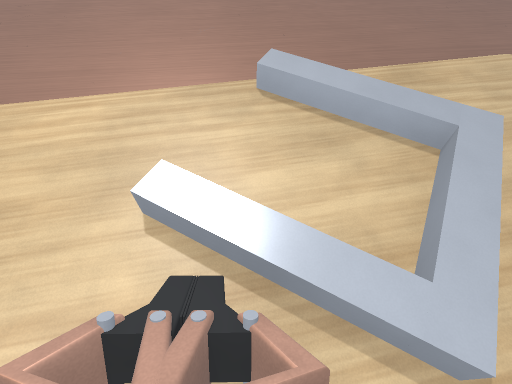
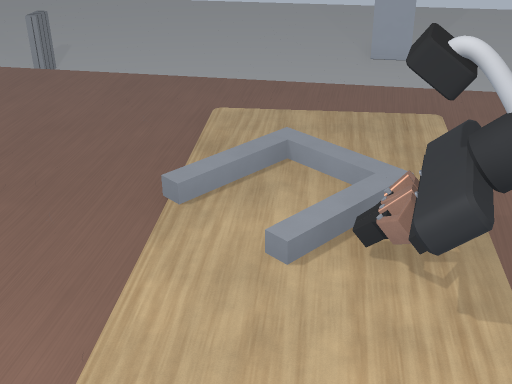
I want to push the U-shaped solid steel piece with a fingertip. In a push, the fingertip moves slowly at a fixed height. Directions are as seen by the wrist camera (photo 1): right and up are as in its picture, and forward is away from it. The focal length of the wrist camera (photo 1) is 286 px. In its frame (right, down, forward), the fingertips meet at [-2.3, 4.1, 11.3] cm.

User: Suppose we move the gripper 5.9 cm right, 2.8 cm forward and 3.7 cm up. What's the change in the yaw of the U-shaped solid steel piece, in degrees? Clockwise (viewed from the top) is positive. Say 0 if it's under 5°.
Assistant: 0
